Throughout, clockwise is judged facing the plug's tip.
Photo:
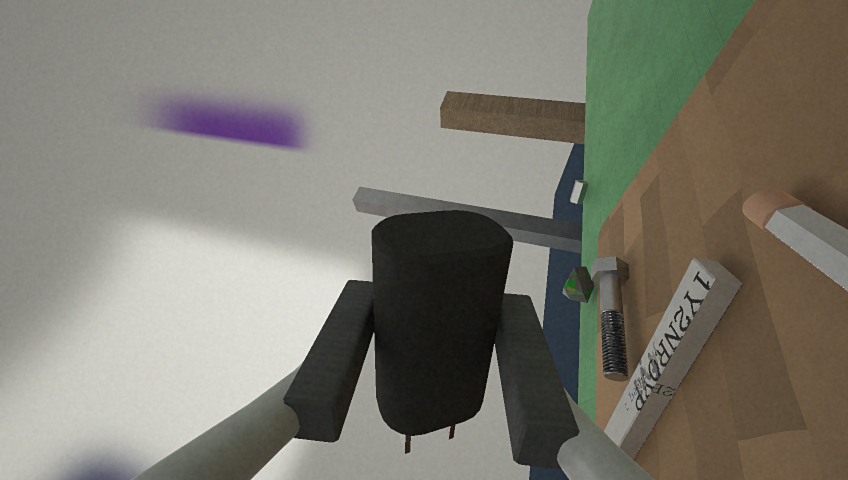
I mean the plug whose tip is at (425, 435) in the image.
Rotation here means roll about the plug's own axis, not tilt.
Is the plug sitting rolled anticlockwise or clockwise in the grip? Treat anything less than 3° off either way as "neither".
clockwise
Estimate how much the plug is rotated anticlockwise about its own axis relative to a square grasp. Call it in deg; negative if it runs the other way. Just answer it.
-24
